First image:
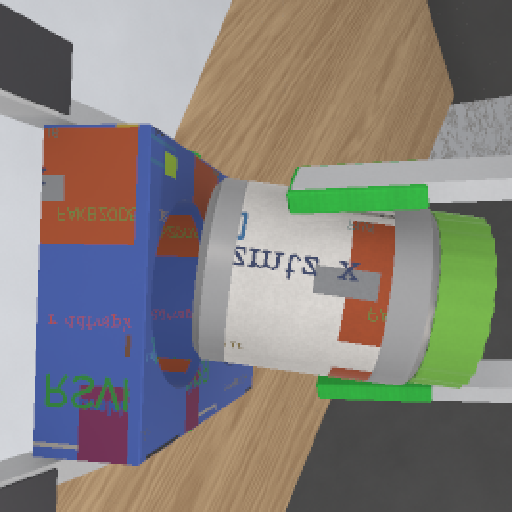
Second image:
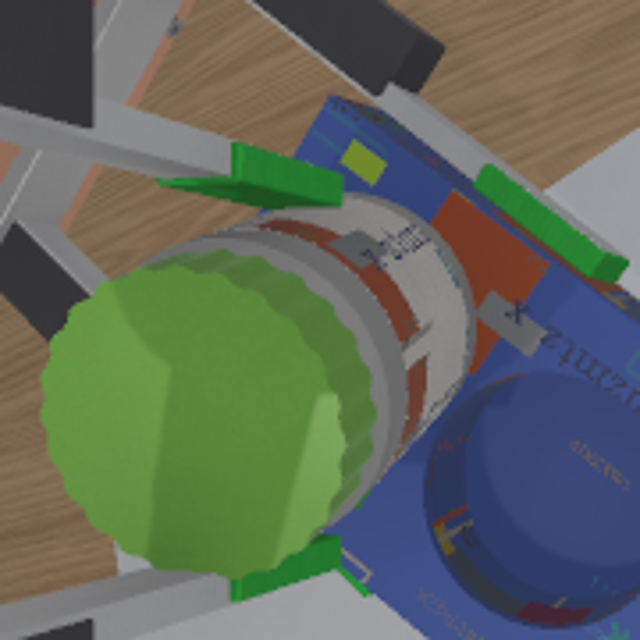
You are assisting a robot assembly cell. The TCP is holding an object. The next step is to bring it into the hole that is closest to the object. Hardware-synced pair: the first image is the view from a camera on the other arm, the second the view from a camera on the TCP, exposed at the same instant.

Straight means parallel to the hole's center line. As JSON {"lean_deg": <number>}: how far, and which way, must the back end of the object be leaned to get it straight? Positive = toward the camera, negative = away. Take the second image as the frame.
{"lean_deg": -4}

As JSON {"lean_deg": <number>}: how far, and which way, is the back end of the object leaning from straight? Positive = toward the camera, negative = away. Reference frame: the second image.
{"lean_deg": 4}

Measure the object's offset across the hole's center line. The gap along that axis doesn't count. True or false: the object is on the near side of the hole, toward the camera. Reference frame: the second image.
True

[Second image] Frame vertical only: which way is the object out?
Toward the top

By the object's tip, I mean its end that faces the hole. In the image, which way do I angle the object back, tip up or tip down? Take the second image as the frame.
Tip down

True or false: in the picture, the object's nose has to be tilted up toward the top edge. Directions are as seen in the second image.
False

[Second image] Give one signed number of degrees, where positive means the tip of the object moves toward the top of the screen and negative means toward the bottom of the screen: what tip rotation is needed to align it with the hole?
-11
